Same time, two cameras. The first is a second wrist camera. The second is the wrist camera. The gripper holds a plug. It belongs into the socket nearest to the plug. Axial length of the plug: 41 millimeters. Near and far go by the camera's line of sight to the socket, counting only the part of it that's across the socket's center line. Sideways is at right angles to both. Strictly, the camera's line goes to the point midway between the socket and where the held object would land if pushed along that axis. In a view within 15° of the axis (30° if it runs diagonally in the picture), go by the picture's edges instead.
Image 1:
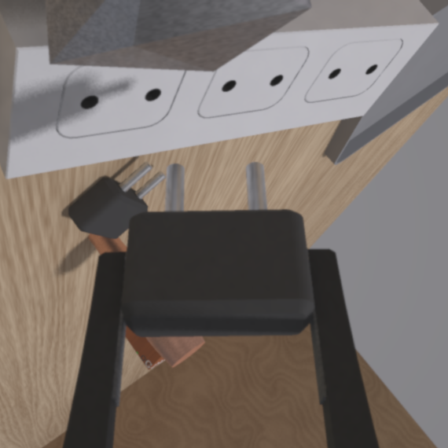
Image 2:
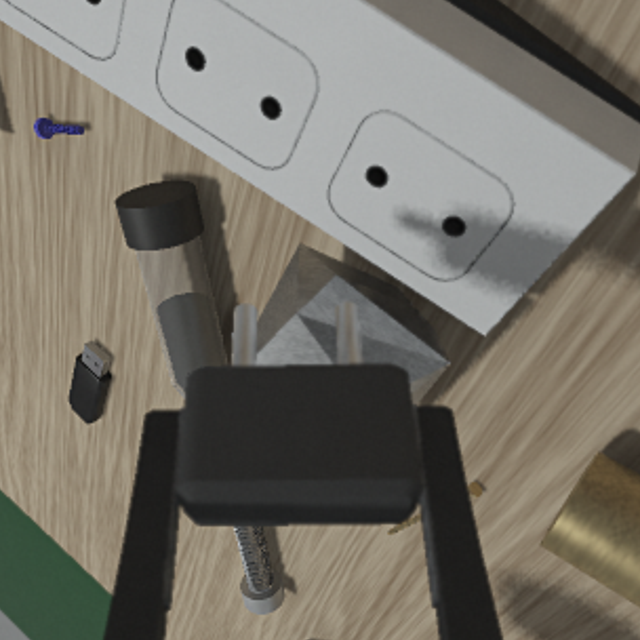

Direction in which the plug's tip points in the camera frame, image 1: [0.00, -0.82, 0.57]
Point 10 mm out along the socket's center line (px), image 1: [137, 126]
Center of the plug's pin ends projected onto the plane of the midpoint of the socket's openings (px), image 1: [156, 65]
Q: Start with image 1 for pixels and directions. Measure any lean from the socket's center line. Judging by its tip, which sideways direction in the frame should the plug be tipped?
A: Left
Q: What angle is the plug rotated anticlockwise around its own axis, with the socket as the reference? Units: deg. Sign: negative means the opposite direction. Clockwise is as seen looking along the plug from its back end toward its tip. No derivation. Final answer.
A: 21
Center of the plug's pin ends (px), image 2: [296, 308]
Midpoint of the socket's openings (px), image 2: [415, 201]
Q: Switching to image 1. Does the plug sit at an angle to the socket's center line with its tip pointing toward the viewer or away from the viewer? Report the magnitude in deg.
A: Away, 18°
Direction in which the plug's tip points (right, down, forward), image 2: [0.00, -0.82, 0.57]
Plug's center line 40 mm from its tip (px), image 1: [217, 319]
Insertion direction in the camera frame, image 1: [-0.44, -0.82, 0.36]
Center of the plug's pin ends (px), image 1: [215, 167]
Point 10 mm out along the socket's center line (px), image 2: [399, 225]
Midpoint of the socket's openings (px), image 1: [122, 98]
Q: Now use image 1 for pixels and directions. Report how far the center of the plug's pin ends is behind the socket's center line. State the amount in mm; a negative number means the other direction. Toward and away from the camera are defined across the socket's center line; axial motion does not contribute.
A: -5.0
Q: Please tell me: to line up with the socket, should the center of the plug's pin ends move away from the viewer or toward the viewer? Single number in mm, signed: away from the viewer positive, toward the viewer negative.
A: 5.0
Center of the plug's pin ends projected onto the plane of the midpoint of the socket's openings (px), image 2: [362, 220]
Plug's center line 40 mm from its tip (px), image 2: [299, 504]
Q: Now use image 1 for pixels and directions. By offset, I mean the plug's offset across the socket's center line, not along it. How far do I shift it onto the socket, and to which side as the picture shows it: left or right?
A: 12.3 mm to the left
